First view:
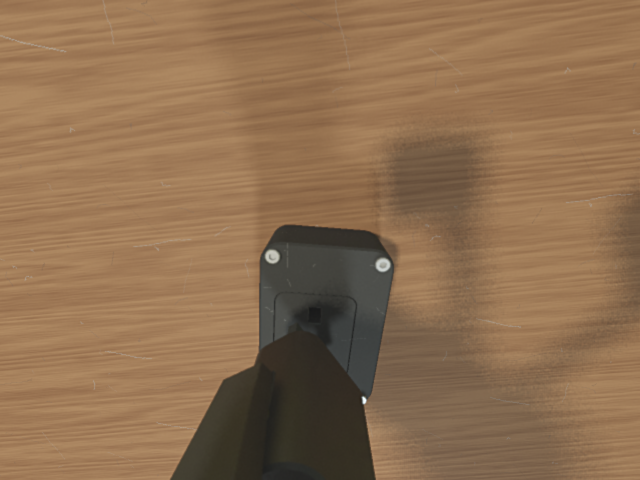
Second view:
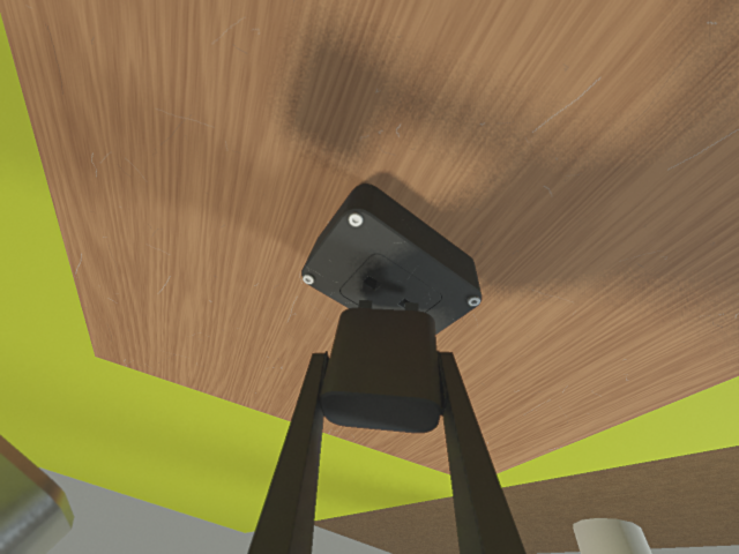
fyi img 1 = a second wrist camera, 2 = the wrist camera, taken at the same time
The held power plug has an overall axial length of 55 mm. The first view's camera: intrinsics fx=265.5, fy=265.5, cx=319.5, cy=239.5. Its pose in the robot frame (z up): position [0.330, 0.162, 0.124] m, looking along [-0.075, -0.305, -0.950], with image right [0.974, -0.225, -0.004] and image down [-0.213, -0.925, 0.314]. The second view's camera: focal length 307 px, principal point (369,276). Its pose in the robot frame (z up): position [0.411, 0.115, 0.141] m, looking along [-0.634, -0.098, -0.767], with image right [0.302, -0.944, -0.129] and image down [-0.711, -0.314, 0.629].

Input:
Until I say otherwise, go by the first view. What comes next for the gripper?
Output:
Twist the held power plug 37.1° clockwise, as seen from its back end. Then push it straight in.
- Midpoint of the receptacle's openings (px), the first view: (312,337)
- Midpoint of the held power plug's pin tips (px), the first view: (312,347)
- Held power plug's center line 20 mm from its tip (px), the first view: (310,390)
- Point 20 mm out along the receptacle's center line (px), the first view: (311,374)
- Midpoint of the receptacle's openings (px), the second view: (389,294)
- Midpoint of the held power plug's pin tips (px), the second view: (388,303)
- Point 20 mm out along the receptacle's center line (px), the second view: (386,324)
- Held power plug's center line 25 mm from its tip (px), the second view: (385,345)
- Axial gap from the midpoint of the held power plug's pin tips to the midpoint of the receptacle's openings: 6 mm
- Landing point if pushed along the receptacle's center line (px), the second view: (389,294)
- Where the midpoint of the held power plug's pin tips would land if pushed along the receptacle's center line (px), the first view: (312,337)
